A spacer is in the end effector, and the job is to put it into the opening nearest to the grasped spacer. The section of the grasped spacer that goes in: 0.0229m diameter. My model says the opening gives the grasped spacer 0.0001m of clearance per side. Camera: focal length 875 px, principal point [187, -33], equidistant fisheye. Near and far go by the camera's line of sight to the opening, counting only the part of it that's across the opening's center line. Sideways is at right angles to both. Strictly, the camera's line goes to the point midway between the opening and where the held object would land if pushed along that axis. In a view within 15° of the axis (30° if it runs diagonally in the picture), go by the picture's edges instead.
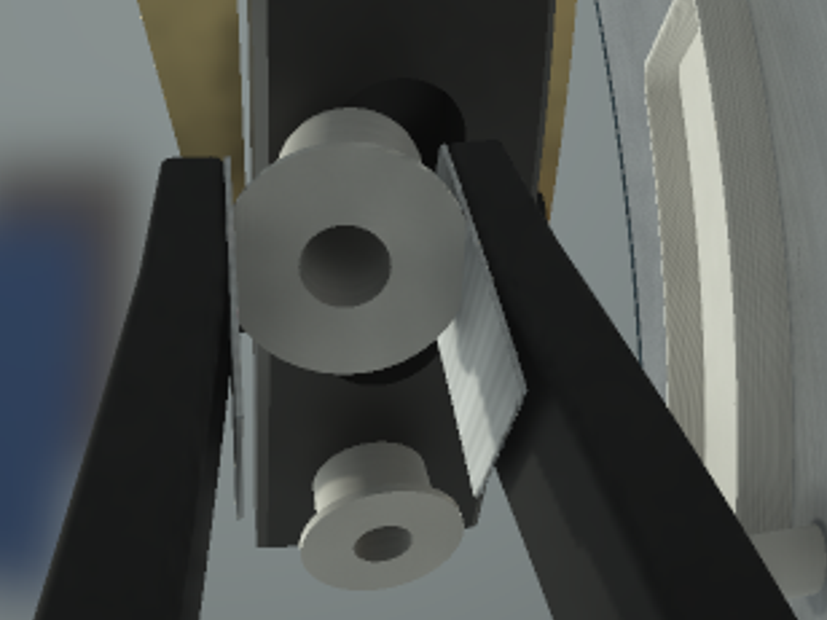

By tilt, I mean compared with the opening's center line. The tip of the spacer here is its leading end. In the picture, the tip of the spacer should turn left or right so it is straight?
left

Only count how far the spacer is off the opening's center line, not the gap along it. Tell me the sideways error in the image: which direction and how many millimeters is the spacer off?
Left, 8.8 mm

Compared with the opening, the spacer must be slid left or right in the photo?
Right

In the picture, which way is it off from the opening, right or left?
left

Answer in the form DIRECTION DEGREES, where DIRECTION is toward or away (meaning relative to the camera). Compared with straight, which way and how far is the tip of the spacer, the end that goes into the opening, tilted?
away 11

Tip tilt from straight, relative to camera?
11° away from the camera.

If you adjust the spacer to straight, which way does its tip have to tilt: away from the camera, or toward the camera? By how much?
Toward the camera, 11 degrees
